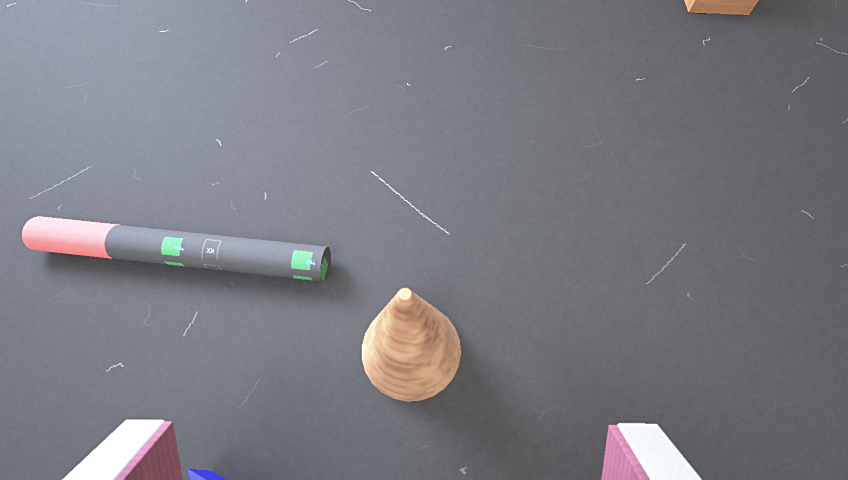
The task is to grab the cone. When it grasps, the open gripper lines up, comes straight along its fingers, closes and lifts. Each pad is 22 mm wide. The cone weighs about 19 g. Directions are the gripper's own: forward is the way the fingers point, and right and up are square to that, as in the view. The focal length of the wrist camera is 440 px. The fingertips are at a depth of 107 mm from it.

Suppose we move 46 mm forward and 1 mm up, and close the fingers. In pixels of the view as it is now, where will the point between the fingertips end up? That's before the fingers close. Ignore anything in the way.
(402, 358)

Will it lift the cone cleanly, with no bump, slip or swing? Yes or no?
No
